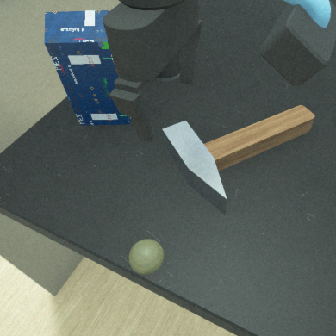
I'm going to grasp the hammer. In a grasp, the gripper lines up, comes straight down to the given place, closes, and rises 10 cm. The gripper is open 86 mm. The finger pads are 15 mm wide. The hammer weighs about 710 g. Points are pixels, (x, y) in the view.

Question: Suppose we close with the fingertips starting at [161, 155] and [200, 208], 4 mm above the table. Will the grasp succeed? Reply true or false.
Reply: false
